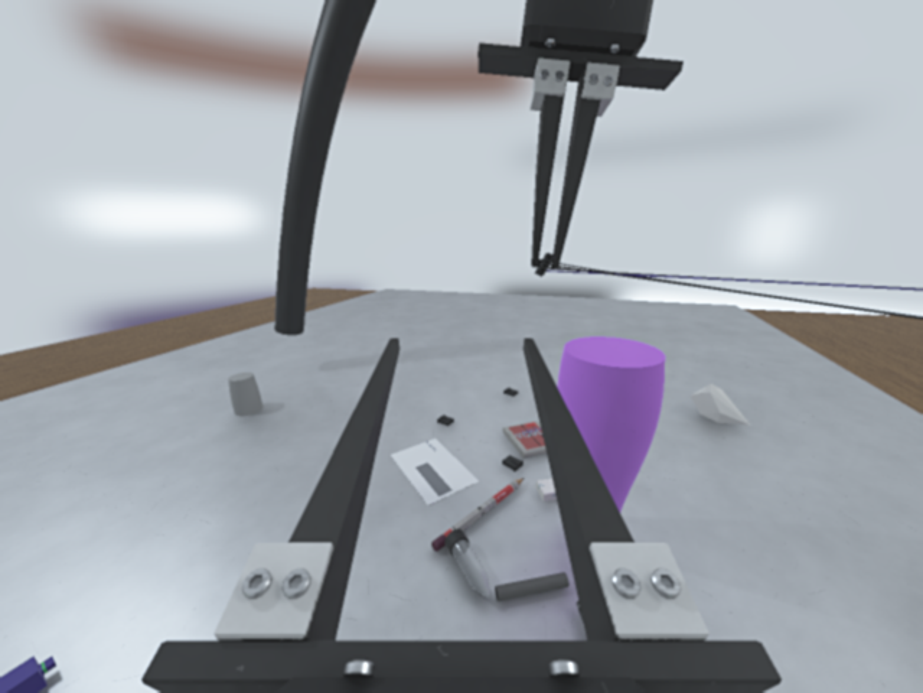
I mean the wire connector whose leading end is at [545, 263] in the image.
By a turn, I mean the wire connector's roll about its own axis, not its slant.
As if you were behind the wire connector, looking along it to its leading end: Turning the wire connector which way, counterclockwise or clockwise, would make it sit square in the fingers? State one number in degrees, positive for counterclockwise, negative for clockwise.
-21
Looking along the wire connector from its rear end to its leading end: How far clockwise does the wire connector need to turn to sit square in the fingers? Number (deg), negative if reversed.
21
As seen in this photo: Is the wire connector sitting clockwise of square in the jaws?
yes
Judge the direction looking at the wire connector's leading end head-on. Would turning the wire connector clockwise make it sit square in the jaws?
no
